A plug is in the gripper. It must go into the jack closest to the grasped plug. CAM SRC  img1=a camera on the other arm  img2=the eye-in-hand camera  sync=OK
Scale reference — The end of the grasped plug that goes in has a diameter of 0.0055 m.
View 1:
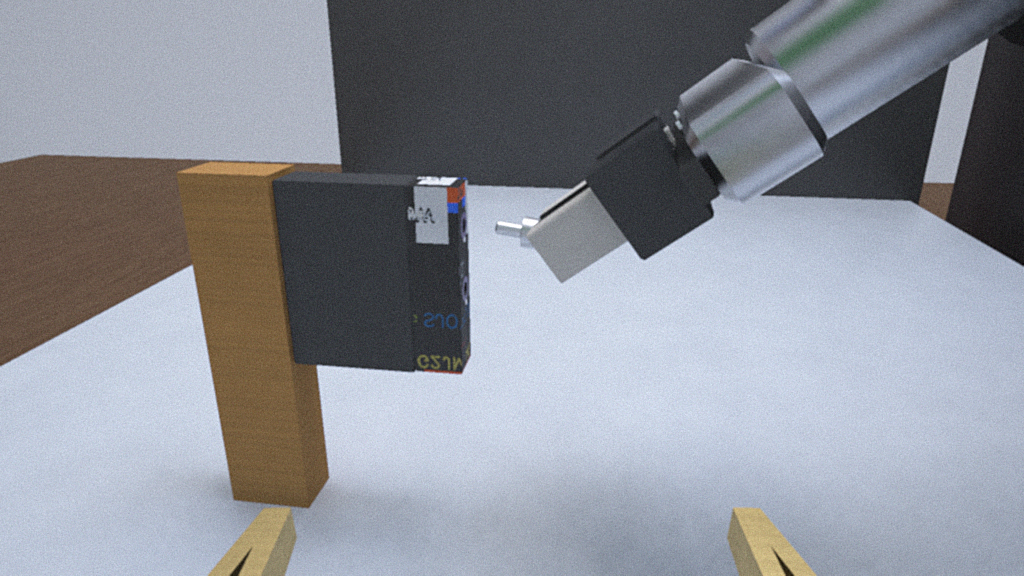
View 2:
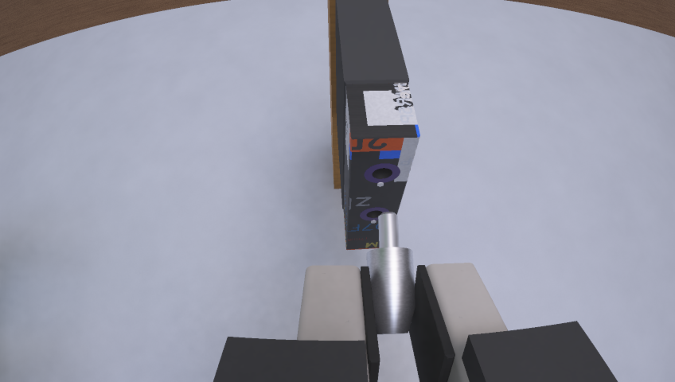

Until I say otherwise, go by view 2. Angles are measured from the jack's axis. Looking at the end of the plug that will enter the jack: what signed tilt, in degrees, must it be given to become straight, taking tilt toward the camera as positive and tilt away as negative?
-6°

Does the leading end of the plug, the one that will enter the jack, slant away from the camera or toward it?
toward

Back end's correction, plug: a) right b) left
a

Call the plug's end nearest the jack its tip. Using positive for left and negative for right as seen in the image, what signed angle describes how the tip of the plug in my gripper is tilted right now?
-4°
